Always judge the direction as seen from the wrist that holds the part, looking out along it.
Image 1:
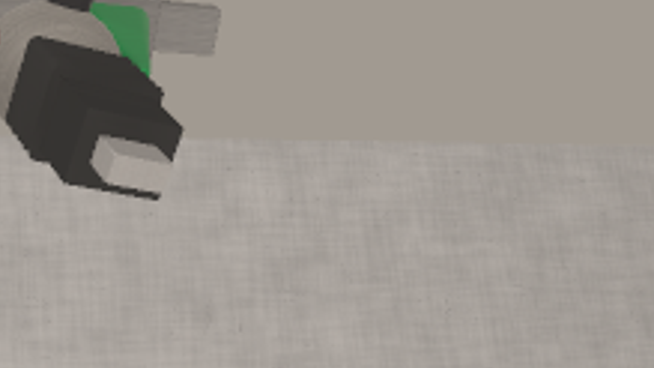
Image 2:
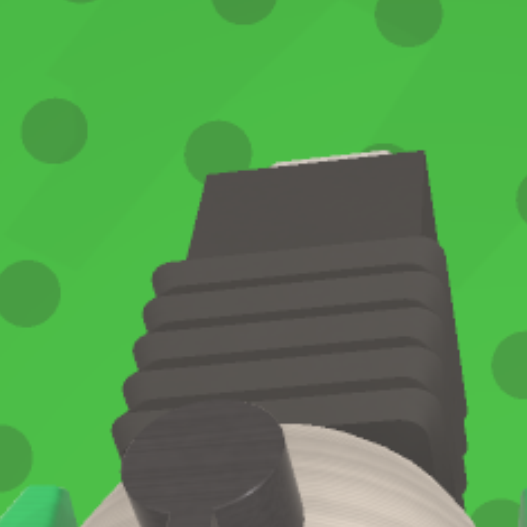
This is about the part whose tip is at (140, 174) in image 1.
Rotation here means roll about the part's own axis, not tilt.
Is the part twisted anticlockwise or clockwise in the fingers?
anticlockwise
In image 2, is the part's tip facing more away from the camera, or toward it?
away
